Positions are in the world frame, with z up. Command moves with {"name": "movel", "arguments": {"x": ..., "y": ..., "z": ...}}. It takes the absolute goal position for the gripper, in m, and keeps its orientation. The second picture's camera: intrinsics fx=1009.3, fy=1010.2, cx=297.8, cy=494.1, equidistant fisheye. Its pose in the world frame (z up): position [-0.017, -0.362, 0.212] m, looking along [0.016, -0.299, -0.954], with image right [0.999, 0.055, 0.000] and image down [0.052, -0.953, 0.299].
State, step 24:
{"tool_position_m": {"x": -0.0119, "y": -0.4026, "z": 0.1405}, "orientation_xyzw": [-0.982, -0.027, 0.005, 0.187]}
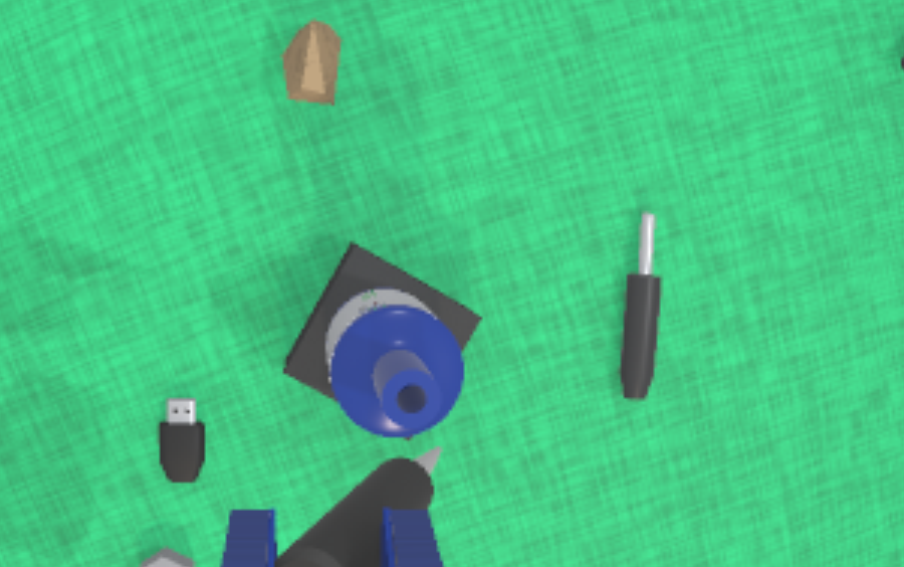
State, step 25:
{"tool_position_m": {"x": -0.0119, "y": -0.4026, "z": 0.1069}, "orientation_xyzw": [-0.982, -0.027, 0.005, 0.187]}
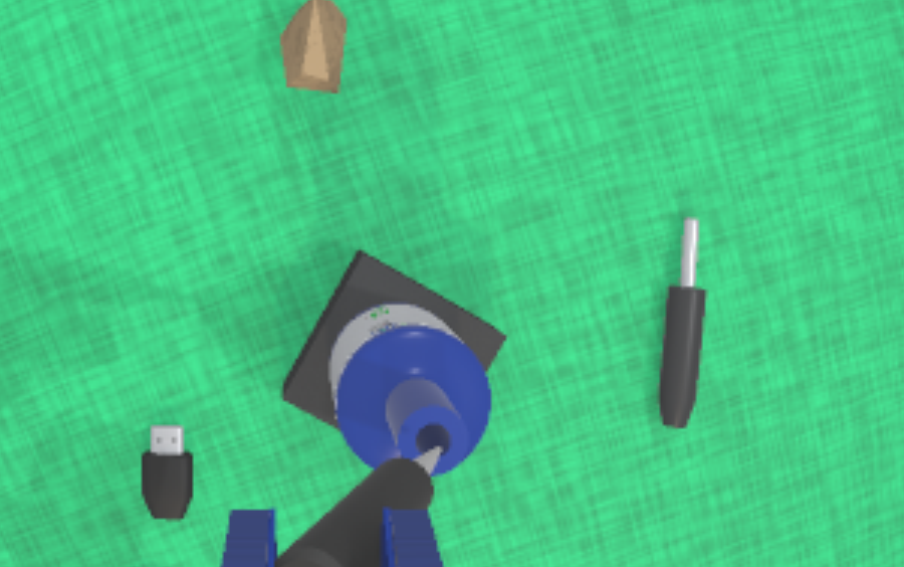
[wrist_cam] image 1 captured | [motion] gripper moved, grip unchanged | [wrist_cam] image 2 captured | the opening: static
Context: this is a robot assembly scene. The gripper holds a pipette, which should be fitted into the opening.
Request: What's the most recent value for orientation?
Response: [-0.982, -0.027, 0.005, 0.187]
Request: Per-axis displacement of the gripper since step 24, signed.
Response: {"x": 0.0000, "y": 0.0000, "z": -0.0336}
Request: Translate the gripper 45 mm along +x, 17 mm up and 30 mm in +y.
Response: {"name": "movel", "arguments": {"x": 0.0331, "y": -0.3726, "z": 0.1239}}
